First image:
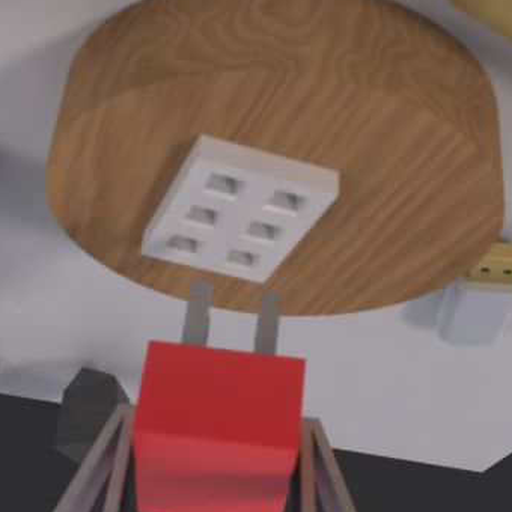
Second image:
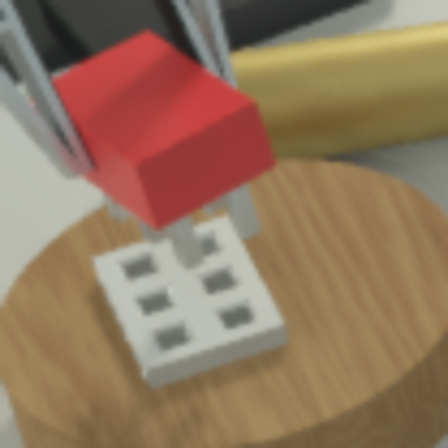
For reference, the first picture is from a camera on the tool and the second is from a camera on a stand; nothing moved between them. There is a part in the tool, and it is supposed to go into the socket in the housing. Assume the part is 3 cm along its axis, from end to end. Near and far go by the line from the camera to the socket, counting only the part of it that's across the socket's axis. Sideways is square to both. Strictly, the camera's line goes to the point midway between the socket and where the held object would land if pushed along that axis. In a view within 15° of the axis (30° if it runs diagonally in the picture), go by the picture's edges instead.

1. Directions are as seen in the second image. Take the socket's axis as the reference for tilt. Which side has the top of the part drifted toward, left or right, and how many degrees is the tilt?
Left, 3°
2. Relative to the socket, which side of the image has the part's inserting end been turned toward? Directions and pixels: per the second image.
Right
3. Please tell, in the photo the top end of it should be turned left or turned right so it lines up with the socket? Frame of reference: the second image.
right
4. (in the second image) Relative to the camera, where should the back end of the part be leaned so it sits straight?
Toward the camera
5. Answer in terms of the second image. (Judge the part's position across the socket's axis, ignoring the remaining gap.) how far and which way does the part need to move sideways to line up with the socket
3.1 mm left
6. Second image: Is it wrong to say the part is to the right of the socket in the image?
No
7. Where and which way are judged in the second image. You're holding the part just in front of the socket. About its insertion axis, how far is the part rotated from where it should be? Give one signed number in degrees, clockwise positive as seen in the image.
-17°
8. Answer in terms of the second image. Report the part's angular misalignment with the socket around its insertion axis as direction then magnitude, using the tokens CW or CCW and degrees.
CCW 17
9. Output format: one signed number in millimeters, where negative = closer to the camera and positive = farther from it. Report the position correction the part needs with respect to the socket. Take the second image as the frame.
2.8
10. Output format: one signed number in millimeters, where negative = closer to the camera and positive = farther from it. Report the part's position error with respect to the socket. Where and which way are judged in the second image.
-2.8
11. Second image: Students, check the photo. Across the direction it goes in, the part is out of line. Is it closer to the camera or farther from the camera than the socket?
Closer
